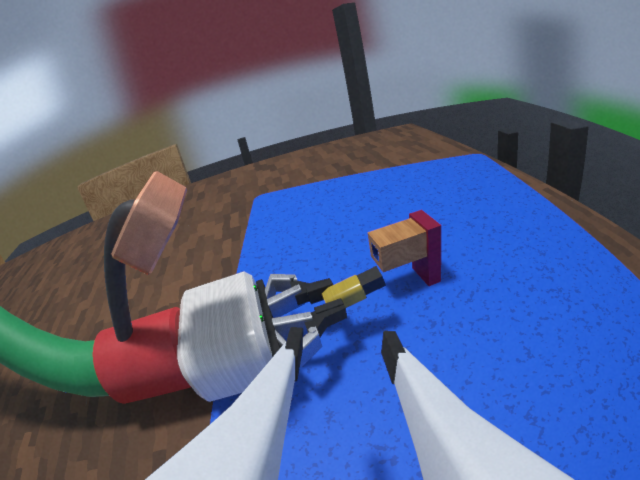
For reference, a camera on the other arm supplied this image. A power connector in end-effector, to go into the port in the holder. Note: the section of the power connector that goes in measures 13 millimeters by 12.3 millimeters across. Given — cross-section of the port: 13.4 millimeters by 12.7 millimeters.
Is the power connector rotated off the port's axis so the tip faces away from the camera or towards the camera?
Towards
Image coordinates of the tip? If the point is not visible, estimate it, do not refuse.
[381, 276]
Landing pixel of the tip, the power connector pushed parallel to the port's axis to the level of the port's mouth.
[392, 272]
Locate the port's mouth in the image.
[375, 252]
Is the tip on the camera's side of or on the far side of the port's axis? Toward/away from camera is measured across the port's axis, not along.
Camera's side
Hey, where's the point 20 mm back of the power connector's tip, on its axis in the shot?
[357, 288]
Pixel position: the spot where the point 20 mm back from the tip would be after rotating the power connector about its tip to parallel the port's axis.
[356, 285]
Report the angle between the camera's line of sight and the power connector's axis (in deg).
86
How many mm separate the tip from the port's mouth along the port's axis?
9.3 mm
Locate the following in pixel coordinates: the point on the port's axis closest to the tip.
[364, 255]
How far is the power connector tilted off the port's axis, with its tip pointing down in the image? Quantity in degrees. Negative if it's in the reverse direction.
-6
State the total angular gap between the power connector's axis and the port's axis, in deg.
13
